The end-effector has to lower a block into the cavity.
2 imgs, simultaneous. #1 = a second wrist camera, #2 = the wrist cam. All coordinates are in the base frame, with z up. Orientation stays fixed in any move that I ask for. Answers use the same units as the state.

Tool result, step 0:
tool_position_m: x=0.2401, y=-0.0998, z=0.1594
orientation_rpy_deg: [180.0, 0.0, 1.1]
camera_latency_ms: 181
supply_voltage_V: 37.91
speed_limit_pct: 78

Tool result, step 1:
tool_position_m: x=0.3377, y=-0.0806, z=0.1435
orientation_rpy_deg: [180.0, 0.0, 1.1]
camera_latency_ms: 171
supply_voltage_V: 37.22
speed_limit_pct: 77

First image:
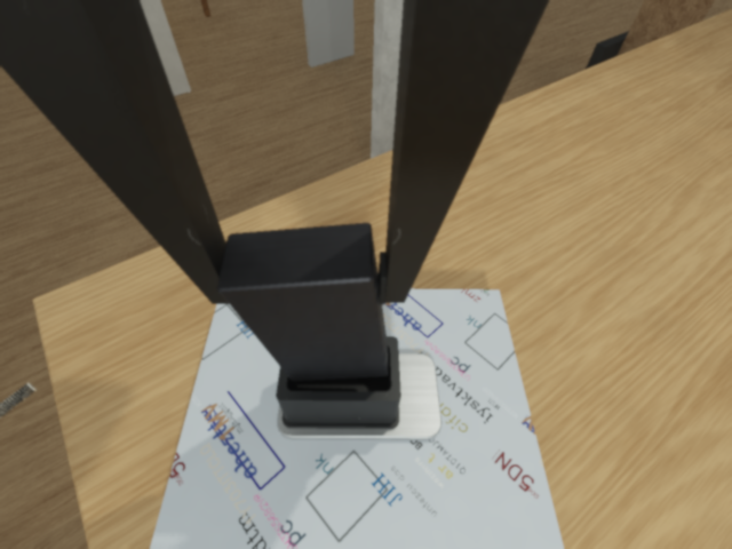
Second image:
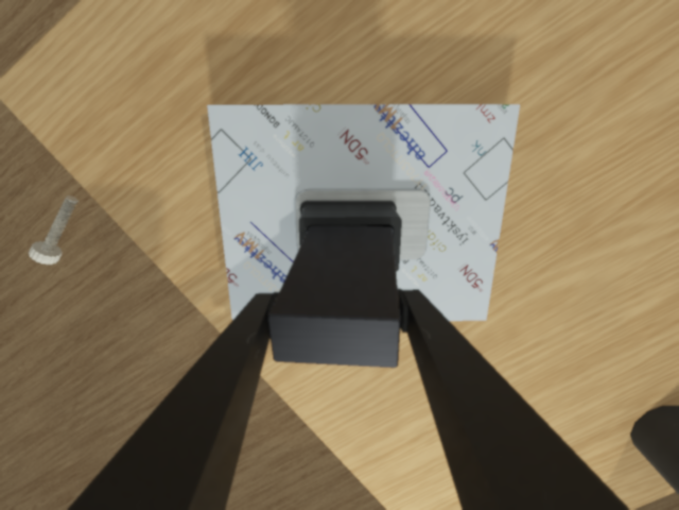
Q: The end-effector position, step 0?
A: x=0.2401, y=-0.0998, z=0.1594
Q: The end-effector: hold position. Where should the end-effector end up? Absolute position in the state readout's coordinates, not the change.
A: x=0.3377, y=-0.0806, z=0.1435
